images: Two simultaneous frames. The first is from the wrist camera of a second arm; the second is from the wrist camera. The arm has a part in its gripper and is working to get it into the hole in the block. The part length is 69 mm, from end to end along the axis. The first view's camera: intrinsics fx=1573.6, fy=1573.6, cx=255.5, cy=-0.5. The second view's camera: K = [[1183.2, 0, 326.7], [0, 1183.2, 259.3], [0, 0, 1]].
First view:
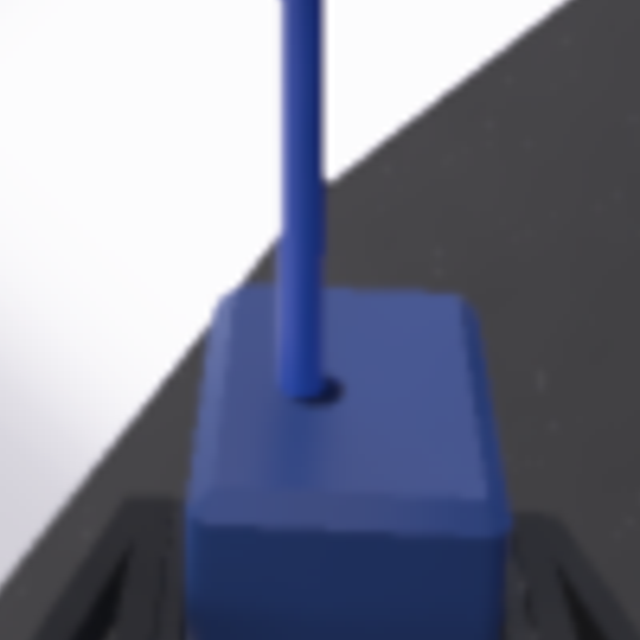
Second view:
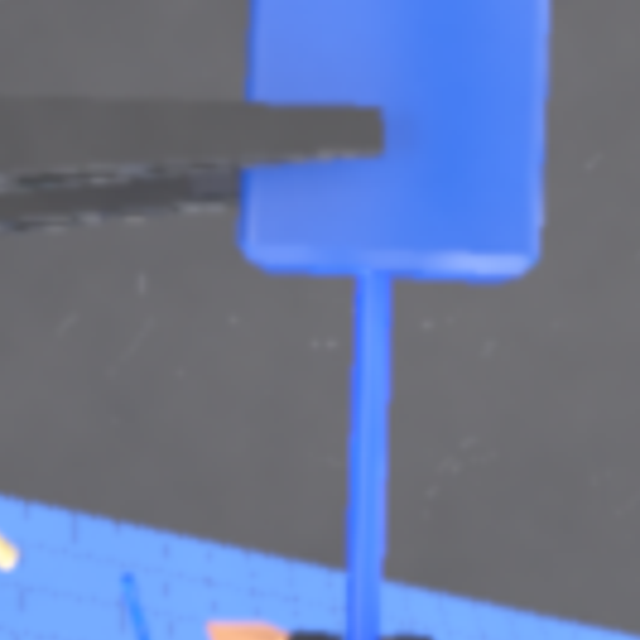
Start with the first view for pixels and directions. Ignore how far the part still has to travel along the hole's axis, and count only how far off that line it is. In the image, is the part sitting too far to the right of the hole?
No

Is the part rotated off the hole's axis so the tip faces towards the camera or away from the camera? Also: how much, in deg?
towards, 1°

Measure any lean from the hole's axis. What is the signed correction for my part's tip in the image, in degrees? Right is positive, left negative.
-2°

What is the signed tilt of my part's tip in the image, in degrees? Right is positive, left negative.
2°
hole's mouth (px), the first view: (316,388)
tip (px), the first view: (301,385)
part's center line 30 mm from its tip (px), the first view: (301,90)
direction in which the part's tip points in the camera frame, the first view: [0.01, 0.94, 0.34]
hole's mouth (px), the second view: (373,271)
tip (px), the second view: (374,272)
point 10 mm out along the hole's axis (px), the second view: (369,348)
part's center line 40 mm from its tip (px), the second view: (363,587)
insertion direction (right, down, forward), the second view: [0.05, -1.00, 0.05]
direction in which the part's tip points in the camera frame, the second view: [0.04, -1.00, 0.09]
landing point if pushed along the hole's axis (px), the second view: (374,271)
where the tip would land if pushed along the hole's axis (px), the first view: (301,387)

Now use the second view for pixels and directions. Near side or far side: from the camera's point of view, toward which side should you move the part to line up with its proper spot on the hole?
Far side

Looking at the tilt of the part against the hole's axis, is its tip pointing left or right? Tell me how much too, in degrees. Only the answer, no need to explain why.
left, 1°
